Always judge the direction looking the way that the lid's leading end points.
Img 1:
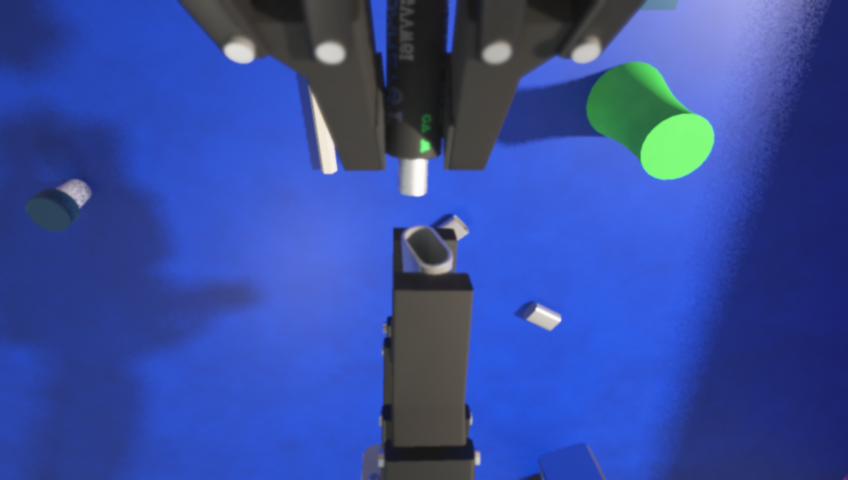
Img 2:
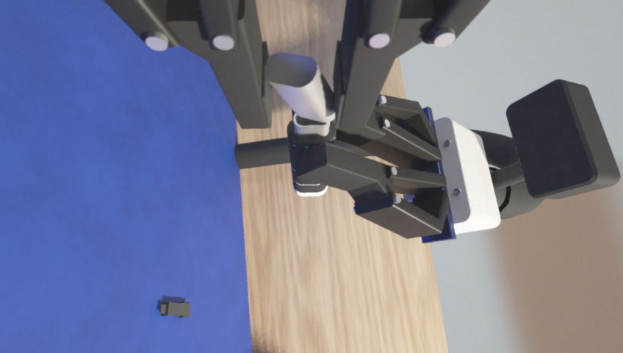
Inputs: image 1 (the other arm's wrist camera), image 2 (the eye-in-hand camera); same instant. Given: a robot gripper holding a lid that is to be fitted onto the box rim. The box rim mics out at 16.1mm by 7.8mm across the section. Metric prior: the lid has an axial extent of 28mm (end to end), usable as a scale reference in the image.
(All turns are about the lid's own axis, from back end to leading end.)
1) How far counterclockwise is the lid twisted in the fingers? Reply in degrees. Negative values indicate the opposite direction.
-24

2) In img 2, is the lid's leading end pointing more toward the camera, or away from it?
Away
